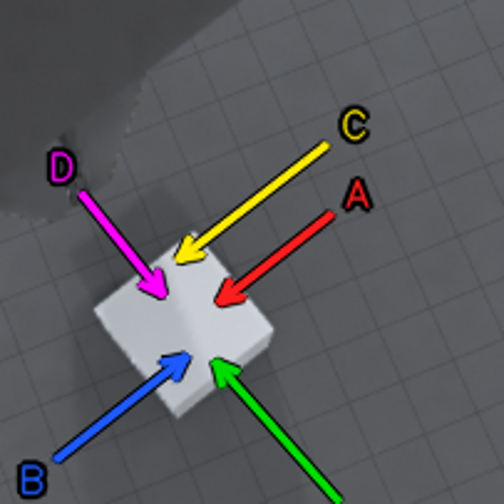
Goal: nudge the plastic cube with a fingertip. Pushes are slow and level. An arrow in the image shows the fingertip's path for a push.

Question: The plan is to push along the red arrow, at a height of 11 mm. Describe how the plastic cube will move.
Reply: It slides along with almost no turn.
